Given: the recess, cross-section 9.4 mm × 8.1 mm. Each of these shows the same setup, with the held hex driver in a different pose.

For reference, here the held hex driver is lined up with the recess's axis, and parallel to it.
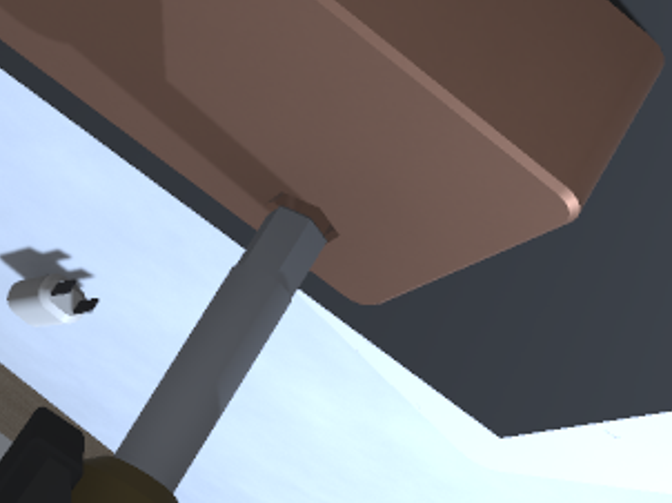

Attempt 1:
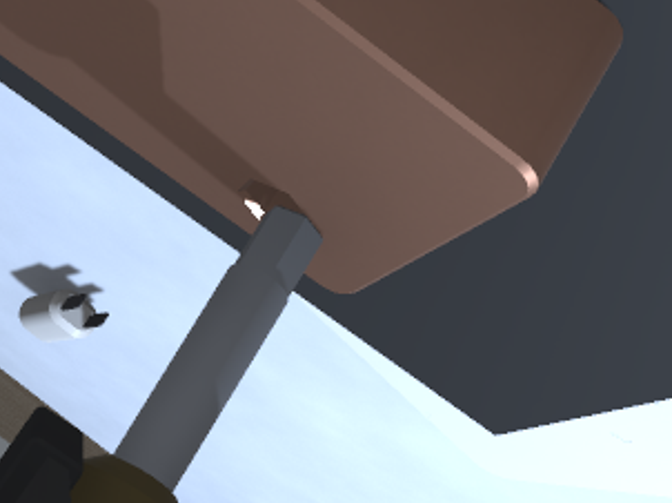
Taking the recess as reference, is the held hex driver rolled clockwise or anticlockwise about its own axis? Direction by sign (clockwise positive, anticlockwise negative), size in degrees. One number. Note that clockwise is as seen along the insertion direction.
-1
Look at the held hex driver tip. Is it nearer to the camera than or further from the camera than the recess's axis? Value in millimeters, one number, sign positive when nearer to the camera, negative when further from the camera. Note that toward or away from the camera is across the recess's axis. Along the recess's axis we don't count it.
-1
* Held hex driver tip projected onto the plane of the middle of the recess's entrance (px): (295, 223)

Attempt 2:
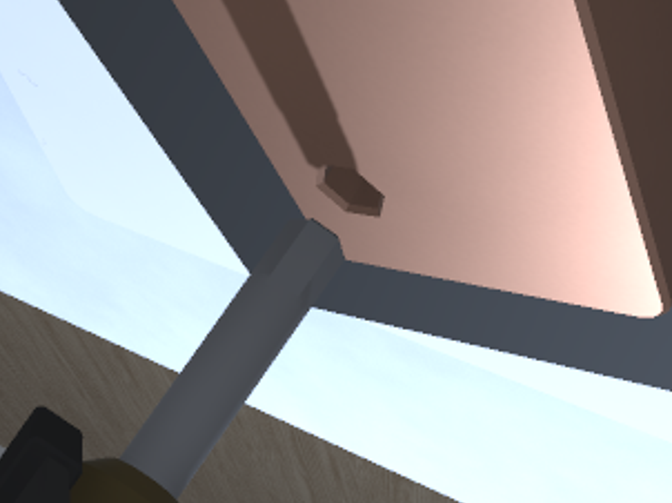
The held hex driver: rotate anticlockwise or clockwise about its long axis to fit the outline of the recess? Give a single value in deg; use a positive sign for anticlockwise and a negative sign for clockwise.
-18
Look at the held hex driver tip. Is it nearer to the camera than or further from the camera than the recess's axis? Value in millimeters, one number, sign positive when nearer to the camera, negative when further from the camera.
-1
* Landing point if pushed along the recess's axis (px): (345, 194)

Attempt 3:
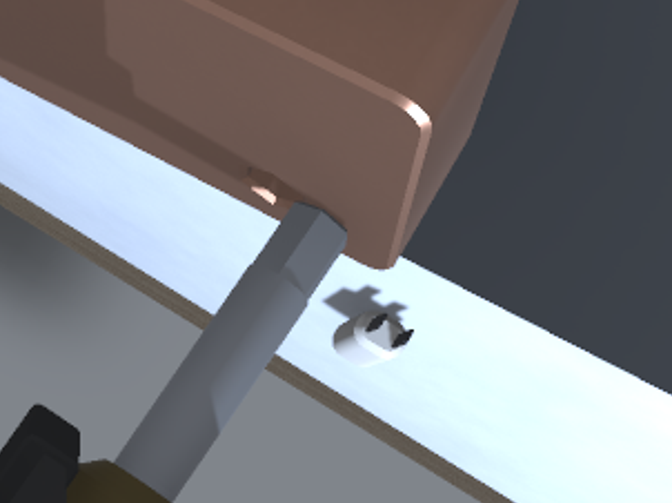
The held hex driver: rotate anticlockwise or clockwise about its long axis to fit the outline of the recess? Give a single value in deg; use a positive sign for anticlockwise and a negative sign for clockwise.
0
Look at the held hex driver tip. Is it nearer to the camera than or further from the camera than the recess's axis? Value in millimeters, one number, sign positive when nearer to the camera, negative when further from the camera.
1
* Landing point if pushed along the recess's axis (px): (324, 217)

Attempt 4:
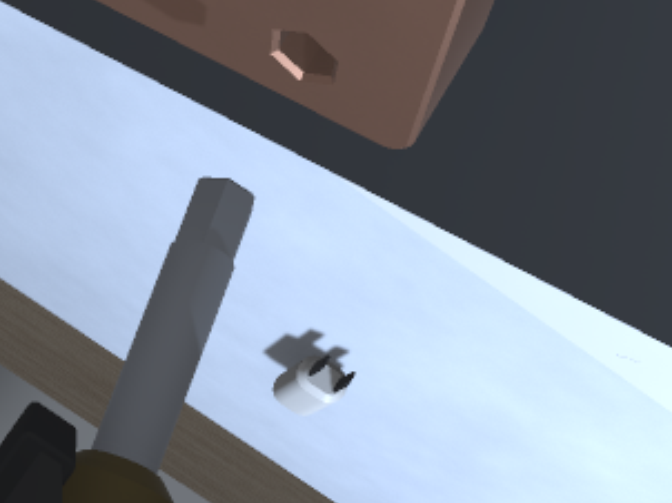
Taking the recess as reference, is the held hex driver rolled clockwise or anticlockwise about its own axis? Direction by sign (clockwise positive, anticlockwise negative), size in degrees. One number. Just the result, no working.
2
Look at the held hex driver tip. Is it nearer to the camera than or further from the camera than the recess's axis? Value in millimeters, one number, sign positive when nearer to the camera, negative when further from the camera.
-4
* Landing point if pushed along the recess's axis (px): (301, 74)

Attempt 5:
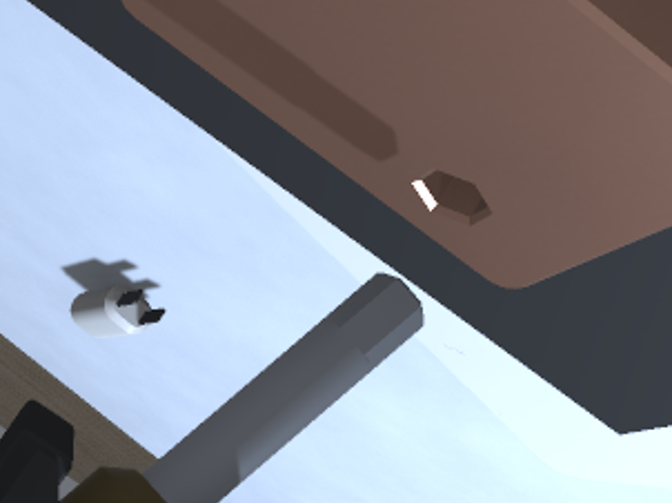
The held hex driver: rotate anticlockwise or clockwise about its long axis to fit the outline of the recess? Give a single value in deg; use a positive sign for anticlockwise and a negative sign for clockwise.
22
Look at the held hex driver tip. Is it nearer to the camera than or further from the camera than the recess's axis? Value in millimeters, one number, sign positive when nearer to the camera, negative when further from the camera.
-2
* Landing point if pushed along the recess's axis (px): (456, 208)

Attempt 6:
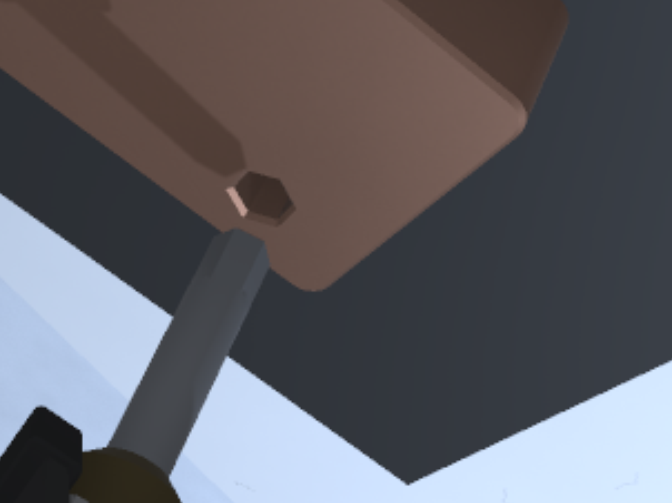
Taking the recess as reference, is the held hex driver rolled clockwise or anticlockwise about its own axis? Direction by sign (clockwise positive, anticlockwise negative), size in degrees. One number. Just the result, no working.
17
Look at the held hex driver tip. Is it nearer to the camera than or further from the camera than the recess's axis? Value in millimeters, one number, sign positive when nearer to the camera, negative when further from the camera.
1
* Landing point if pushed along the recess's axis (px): (270, 199)

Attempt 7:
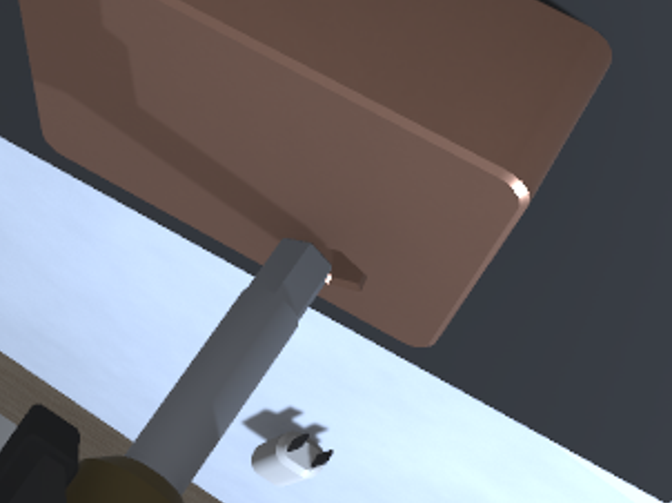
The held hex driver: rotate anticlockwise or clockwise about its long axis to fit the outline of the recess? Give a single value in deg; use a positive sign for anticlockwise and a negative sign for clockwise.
0
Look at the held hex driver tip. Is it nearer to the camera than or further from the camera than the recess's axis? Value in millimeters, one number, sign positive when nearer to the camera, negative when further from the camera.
2
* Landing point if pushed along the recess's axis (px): (312, 247)
